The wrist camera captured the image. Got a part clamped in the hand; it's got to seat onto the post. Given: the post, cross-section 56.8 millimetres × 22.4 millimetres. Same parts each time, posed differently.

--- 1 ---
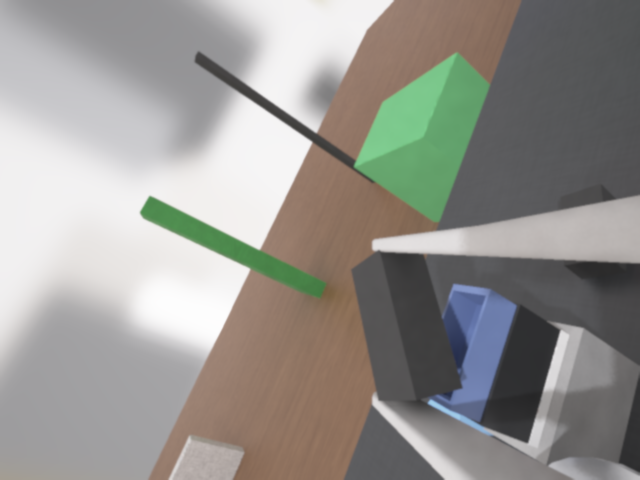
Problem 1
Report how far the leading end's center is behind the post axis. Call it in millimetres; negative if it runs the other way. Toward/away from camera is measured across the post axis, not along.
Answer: 5.3
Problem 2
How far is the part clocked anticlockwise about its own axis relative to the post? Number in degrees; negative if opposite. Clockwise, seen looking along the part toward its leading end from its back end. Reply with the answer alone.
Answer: 23
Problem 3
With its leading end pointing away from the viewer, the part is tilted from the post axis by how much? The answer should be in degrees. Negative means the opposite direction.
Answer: 4
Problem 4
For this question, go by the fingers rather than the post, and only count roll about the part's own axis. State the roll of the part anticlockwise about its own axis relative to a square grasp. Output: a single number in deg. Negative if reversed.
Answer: 23
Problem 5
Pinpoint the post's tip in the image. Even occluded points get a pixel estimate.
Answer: (451, 341)
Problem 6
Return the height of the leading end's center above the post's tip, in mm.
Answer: 17.1

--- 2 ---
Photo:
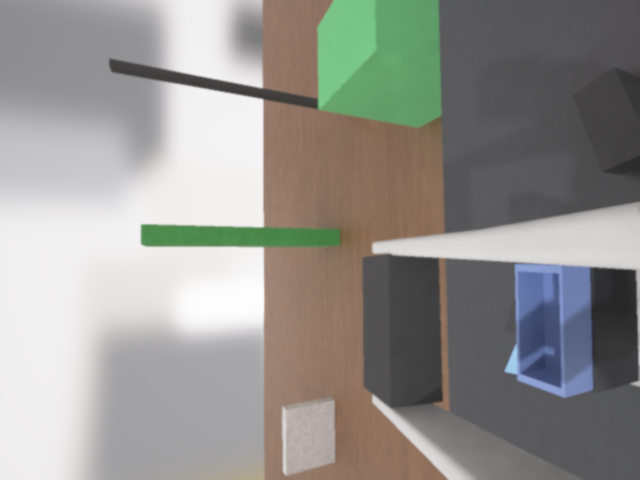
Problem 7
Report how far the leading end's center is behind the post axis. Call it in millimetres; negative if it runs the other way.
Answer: 20.5
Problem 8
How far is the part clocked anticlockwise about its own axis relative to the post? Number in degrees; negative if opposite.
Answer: 3
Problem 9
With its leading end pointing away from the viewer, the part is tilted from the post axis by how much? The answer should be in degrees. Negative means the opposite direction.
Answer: -6
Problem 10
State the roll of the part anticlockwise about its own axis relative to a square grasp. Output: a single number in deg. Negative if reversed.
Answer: 5
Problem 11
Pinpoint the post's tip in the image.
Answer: (538, 326)
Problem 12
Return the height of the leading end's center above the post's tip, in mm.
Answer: 48.4

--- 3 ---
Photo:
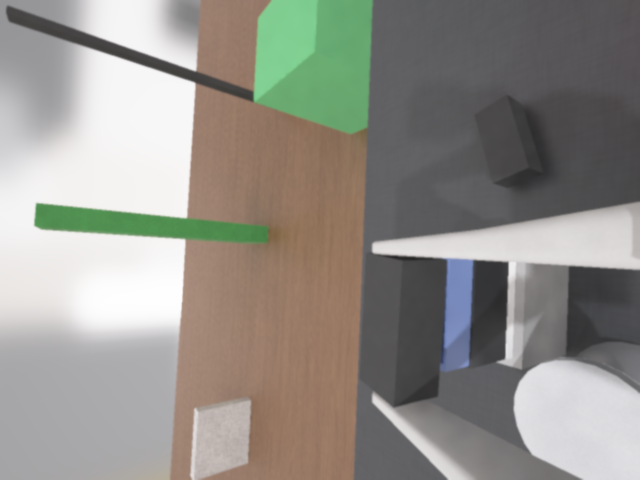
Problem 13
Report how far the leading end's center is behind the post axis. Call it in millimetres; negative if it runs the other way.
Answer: -6.8
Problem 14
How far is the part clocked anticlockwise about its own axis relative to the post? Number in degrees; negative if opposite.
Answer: -5
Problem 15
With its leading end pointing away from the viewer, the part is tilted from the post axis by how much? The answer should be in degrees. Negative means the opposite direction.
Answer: -11
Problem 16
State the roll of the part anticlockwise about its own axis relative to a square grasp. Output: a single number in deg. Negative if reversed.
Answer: -5
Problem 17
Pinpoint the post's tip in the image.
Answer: (429, 309)
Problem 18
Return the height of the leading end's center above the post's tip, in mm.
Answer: 15.2

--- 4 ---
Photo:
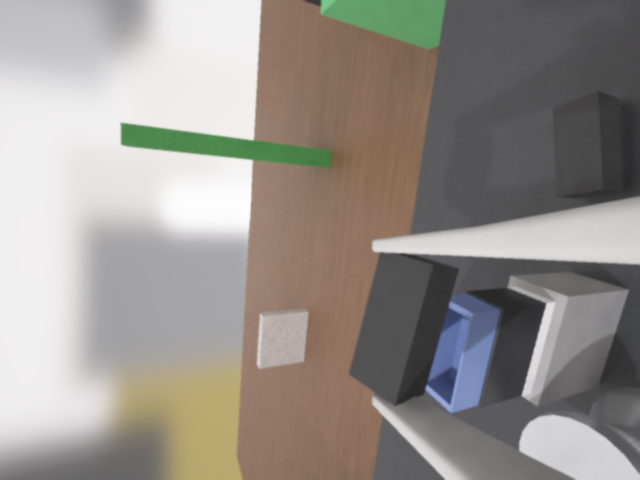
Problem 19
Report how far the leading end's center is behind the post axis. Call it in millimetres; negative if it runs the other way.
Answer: -13.2
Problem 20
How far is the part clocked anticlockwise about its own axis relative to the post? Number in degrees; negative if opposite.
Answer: 2
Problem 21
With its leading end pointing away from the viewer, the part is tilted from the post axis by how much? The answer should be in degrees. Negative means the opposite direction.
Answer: 20
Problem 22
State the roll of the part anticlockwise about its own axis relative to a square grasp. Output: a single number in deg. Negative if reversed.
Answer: -13
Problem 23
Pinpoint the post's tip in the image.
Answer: (445, 353)
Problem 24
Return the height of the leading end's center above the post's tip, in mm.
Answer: 25.2

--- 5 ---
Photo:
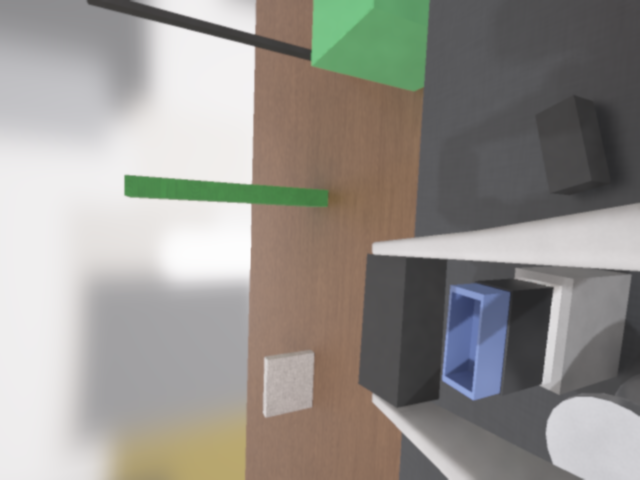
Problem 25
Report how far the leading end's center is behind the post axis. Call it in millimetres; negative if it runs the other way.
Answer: -14.2
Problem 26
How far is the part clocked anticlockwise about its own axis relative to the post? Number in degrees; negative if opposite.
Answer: 6
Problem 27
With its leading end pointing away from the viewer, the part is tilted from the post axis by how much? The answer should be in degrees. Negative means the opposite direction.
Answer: 5
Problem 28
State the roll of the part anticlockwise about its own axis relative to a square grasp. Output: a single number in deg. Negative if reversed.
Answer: 0
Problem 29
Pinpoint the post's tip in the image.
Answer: (461, 340)
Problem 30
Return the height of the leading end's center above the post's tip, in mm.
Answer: 37.0

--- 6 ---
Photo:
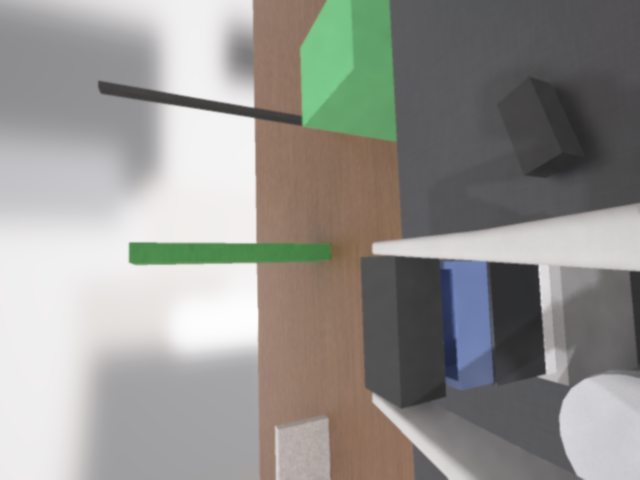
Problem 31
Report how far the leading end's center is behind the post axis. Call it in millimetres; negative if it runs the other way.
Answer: 2.2
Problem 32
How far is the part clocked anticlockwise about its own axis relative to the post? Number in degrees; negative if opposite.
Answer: -1
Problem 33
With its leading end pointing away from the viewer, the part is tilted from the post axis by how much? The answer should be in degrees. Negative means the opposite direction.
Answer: 1
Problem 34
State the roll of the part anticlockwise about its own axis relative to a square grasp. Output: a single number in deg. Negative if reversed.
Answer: 4
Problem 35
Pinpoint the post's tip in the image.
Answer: (439, 321)
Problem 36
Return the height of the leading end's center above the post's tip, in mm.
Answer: 8.5

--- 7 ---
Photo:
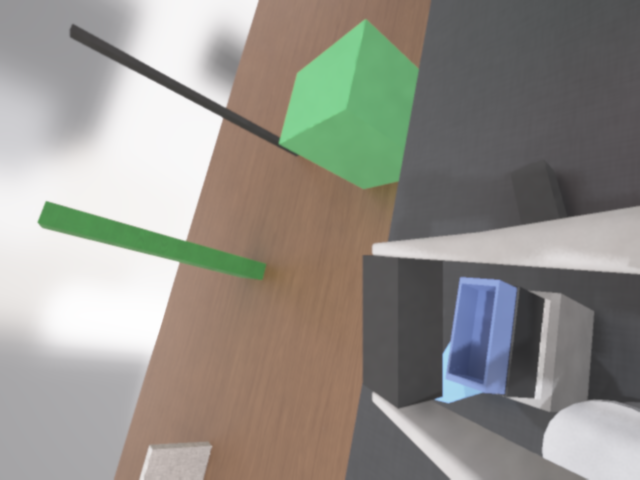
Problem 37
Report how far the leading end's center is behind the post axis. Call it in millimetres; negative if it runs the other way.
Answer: 2.6
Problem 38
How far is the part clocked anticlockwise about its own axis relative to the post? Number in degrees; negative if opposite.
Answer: -2
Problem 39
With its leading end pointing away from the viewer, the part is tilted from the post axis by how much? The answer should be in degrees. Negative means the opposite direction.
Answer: -11
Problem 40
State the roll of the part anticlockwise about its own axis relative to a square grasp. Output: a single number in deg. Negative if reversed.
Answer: 0
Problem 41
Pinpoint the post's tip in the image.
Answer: (471, 330)
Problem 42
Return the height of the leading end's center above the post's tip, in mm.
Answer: 40.1

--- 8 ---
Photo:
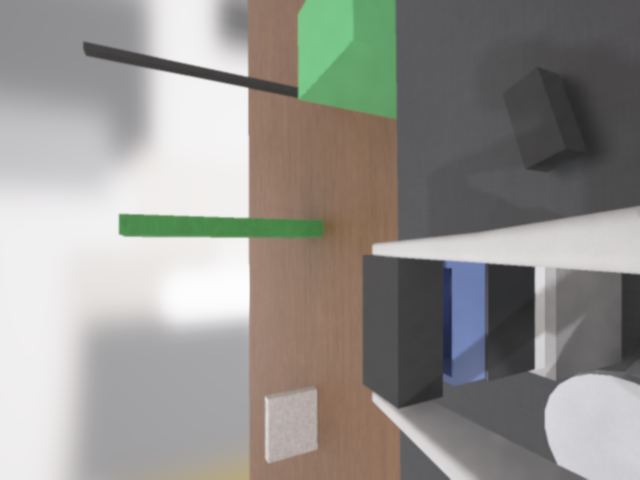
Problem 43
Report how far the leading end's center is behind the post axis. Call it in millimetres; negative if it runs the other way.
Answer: 0.0
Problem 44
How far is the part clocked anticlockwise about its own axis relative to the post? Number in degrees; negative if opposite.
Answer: 0
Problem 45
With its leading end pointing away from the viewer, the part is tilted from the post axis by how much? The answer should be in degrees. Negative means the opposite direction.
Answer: 0
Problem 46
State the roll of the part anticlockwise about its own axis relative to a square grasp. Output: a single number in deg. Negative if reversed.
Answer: 0
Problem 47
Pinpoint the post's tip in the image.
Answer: (436, 318)
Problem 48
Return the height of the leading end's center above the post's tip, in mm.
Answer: 8.7
